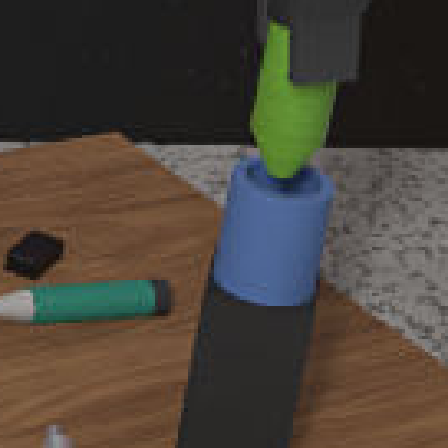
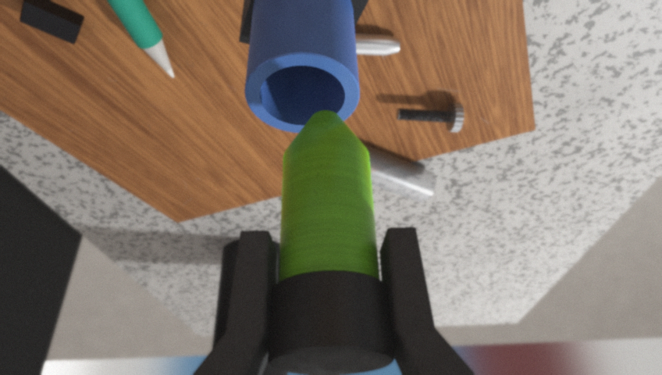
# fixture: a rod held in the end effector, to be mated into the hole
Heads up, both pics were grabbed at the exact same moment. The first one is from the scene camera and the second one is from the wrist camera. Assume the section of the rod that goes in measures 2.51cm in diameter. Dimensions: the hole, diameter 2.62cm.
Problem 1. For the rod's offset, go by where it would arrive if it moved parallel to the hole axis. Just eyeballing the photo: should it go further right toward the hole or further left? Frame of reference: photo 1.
It should go further right.
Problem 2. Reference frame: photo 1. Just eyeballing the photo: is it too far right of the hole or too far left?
It's too far left.
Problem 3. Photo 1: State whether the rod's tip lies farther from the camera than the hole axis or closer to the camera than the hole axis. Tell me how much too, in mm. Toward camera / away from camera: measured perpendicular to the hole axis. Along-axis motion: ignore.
closer, 7.9 mm
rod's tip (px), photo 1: (280, 172)
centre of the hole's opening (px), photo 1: (283, 178)
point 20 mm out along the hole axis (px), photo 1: (293, 124)
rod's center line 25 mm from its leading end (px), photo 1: (293, 103)
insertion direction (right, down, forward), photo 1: [-0.14, 0.94, 0.31]
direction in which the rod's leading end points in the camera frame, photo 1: [-0.14, 0.94, 0.31]
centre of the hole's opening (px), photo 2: (302, 97)
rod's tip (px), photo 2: (325, 120)
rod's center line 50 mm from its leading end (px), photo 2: (329, 273)
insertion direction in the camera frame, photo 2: [-0.02, -0.84, 0.54]
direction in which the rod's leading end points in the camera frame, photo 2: [-0.02, -0.84, 0.54]
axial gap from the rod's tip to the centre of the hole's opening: 5.7 mm
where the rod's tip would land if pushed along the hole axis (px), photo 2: (325, 106)
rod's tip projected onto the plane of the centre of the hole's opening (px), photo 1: (277, 187)
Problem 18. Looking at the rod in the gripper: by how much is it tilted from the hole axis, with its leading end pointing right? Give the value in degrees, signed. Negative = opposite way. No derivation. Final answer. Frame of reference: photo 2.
0
